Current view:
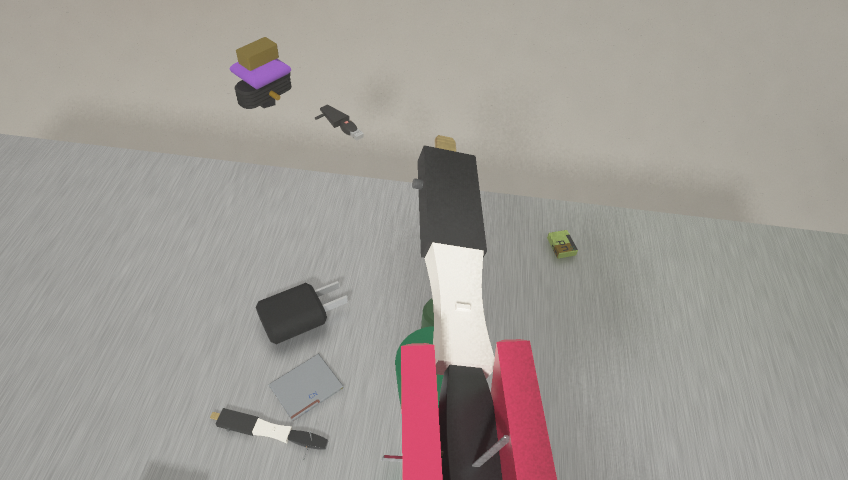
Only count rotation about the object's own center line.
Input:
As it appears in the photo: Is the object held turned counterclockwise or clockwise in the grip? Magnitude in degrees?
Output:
clockwise, 18 deg
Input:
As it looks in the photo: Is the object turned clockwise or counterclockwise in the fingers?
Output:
clockwise
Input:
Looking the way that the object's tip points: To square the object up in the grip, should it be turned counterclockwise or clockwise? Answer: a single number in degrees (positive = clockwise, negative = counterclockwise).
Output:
-18
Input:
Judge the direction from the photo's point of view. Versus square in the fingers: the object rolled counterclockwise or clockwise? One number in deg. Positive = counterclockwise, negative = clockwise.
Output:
-18
